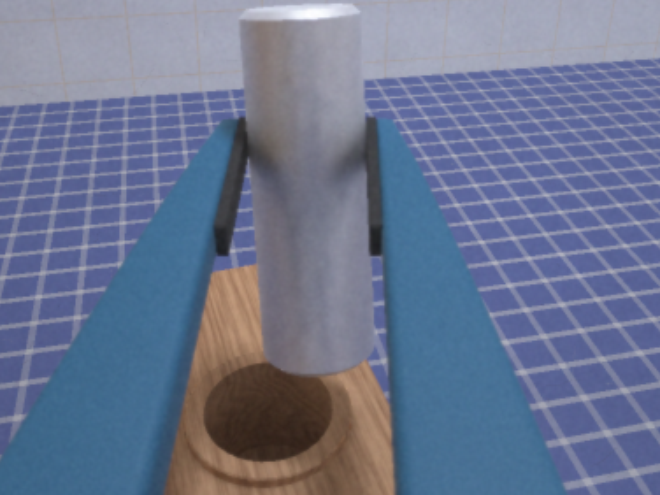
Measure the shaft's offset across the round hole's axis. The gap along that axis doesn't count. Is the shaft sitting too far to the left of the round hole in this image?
No
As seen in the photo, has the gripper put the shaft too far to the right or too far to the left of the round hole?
It has put it too far to the right.
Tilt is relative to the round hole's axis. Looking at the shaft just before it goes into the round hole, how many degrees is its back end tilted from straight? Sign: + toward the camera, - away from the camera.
-15°
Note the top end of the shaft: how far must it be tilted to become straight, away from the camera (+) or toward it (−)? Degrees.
-15°
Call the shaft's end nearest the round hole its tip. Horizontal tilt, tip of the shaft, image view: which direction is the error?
Right
